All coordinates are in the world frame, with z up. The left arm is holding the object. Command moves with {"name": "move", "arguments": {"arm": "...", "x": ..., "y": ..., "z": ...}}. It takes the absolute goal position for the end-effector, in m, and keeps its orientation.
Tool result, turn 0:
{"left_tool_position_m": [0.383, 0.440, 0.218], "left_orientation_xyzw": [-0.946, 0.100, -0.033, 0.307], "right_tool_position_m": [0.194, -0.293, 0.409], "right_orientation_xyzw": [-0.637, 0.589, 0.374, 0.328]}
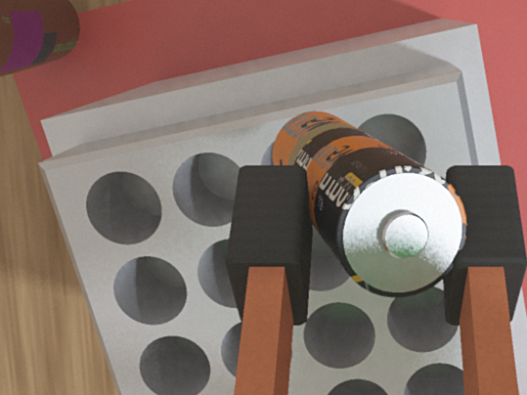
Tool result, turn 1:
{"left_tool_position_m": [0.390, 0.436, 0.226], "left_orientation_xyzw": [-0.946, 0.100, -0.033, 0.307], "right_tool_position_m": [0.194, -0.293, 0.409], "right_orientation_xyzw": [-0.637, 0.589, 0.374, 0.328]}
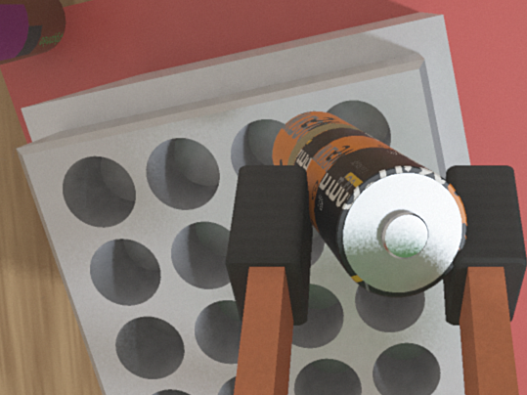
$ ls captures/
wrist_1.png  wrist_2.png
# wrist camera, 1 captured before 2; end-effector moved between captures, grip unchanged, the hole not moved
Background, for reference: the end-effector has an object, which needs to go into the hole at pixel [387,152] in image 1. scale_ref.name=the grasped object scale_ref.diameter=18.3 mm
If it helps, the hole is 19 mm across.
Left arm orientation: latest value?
[-0.946, 0.100, -0.033, 0.307]

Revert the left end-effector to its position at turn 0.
{"name": "move", "arguments": {"arm": "left", "x": 0.383, "y": 0.440, "z": 0.218}}

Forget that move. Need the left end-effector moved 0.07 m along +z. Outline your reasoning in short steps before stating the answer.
Now at [0.390, 0.436, 0.226]
Move by [0.000, 0.000, 0.070]
x: 0.390 + 0.000 = 0.390
y: 0.436 + 0.000 = 0.436
z: 0.226 + 0.070 = 0.296
Final answer: {"name": "move", "arguments": {"arm": "left", "x": 0.390, "y": 0.436, "z": 0.296}}
